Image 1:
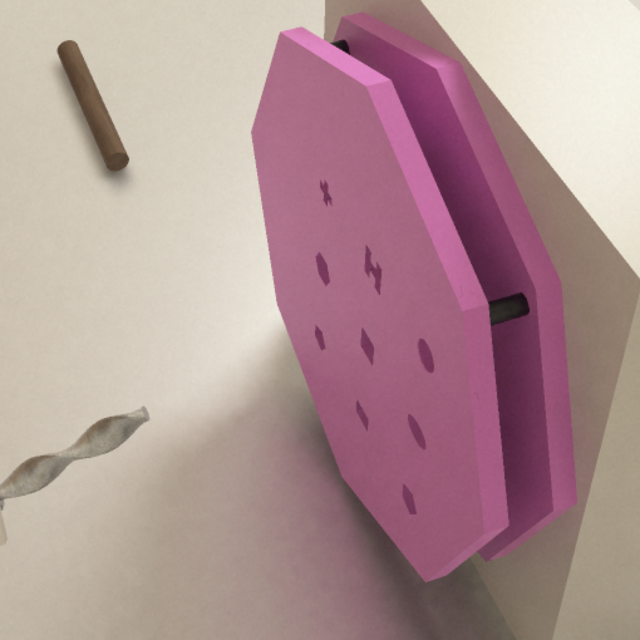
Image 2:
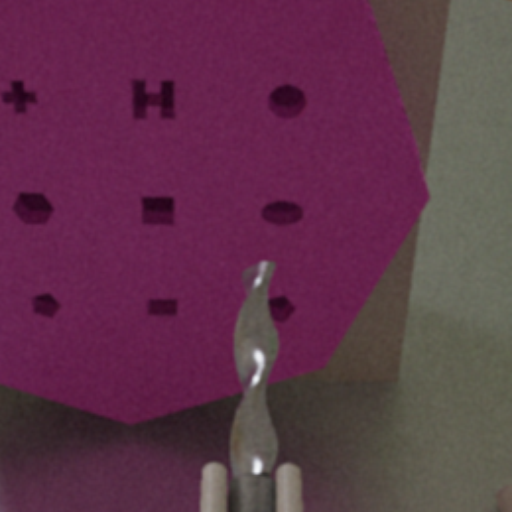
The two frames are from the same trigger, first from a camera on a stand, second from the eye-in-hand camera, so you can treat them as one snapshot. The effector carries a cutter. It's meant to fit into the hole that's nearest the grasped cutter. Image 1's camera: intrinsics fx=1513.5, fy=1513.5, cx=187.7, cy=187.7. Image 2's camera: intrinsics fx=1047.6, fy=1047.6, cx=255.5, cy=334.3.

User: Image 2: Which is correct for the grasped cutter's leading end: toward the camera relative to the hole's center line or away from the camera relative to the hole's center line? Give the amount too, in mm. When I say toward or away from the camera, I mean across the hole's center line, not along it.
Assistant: toward, 0.9 mm
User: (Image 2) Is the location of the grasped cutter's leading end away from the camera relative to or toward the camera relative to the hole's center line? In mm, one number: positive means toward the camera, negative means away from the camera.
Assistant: 0.9
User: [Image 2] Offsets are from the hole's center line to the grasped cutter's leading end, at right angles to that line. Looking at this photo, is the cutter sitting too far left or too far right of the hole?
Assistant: It's sitting too far left.
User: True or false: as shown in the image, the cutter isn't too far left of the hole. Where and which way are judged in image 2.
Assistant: False
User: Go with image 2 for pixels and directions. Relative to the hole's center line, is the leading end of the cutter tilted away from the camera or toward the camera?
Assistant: toward
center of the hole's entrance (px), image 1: (425, 356)
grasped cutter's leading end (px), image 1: (146, 413)
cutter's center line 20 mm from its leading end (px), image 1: (65, 457)
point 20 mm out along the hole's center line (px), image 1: (342, 381)
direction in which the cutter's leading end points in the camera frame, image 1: [0.87, -0.48, -0.05]
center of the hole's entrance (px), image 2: (287, 102)
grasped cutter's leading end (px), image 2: (258, 270)
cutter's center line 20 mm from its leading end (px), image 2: (255, 378)
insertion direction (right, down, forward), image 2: [0.00, -0.62, 0.79]
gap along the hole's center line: 62.9 mm
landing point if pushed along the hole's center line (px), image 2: (257, 99)
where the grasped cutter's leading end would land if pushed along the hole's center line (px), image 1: (413, 334)
